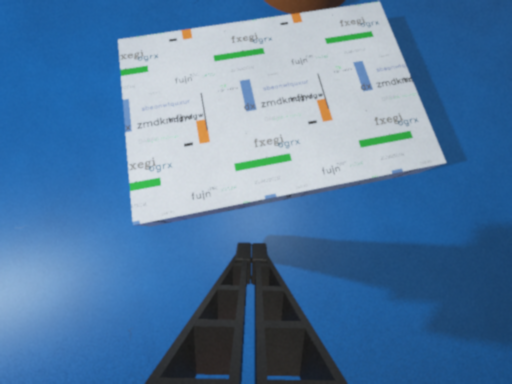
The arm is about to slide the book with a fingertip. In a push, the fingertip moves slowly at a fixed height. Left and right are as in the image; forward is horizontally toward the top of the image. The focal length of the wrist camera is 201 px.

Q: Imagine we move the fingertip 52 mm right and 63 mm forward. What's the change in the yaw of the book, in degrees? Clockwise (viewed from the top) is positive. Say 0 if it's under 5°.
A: -18
